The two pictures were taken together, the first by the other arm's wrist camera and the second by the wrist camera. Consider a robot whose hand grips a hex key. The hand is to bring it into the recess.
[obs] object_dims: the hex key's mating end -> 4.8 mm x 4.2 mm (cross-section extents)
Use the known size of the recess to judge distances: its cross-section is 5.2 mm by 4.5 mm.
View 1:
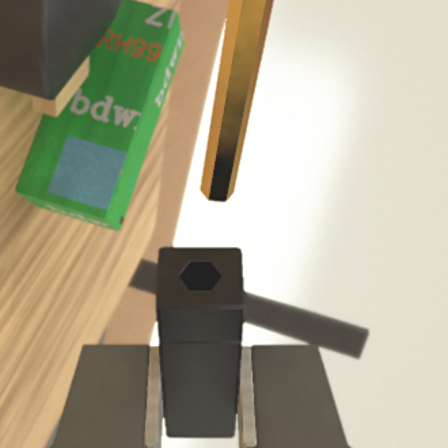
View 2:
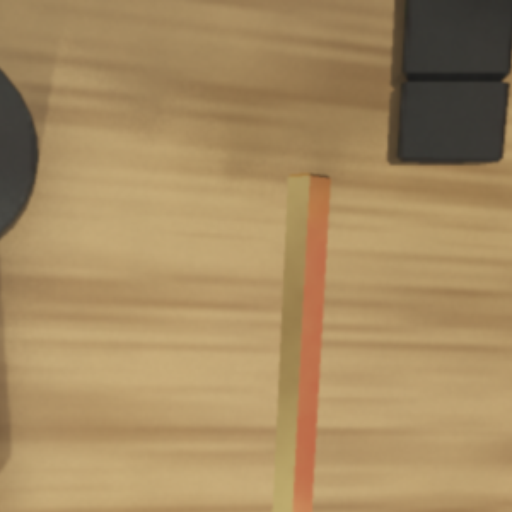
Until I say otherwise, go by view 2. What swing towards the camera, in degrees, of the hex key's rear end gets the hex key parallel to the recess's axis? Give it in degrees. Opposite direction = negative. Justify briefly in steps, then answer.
Tip at [309, 176]
30 mm back along its center line: [293, 475]
If it were straight, that would be at [303, 468]
The difference has a component of 10.3 px towards the camera
At about 2.84 px/mm, that's 10.3 / 2.84 = 3.6 mm
Its rear end leans asin(3.6 / 30) = 7° that way, so its tip points away from the camera
Answer: -7
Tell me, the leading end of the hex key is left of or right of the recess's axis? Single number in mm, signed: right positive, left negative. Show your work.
Tip at [309, 176], recess at [441, 163]
Gap along the axis ≈ 1.2 mm
Pushed straight in, it lands at [309, 162]
Its miss has a component of 132.0 px left
Scale that way ≈ 10.19 px/mm
Offset = 132.0 / 10.19 = 13.0 mm
Answer: -13.0
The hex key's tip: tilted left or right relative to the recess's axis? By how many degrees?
1° right
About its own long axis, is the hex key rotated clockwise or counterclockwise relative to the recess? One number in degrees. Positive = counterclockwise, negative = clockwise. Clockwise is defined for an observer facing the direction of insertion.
0
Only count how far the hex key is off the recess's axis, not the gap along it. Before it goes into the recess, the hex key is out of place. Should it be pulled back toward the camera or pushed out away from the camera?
Pushed out
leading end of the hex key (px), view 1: [216, 193]
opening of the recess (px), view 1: [200, 274]
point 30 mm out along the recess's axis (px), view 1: [200, 67]
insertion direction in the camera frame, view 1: [0.00, 0.69, 0.72]
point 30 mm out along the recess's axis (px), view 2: [421, 453]
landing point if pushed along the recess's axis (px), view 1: [216, 199]
